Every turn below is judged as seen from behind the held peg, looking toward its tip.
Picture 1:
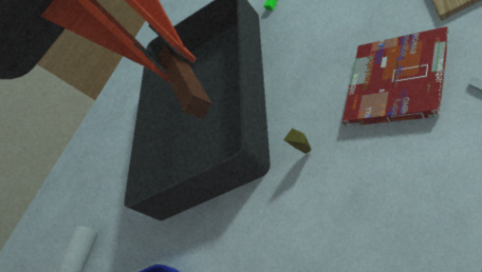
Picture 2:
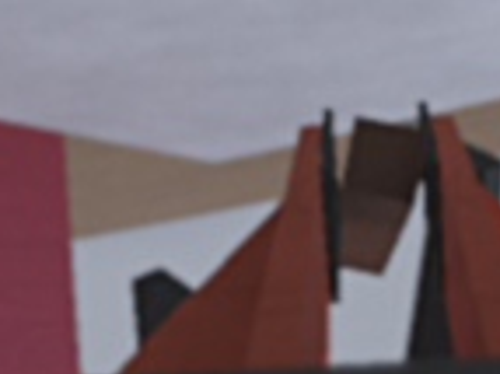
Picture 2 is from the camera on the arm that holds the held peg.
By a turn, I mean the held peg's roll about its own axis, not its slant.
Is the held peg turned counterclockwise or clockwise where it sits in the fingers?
clockwise
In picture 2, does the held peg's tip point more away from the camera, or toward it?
away
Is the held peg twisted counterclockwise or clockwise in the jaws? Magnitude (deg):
15° clockwise
